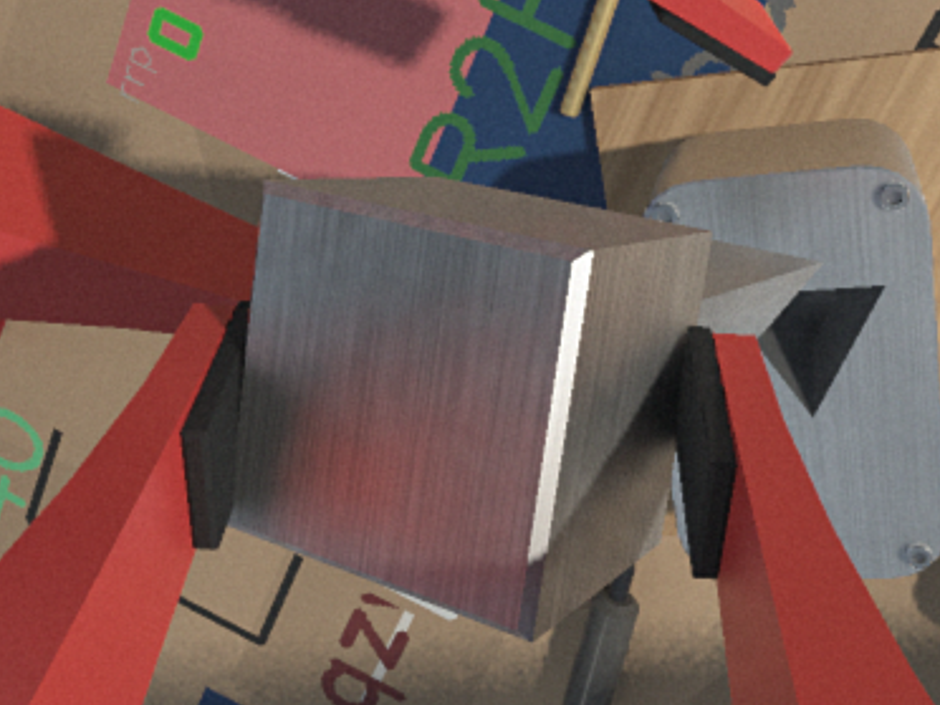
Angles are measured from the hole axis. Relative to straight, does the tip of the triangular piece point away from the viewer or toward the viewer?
away
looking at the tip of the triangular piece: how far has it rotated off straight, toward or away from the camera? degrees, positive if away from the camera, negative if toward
+15°
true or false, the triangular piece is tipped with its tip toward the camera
false
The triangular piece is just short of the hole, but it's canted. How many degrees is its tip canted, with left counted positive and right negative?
-15°
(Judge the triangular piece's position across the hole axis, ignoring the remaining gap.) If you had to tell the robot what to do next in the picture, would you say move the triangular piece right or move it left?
I'd say move it right.
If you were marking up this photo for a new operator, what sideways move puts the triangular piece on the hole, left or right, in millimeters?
Right, 10.2 mm
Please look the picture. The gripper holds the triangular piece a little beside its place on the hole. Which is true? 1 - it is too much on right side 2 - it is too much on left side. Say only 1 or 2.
2
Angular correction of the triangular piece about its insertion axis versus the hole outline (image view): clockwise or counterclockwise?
counterclockwise
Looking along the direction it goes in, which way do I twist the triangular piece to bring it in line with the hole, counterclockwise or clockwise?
Twist it 13° counterclockwise.
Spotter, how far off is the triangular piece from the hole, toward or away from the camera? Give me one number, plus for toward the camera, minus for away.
+17.2 mm
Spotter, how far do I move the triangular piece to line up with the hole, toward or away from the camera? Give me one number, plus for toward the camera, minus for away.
-17.2 mm
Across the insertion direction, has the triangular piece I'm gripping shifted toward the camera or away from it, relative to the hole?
It has shifted toward the camera.
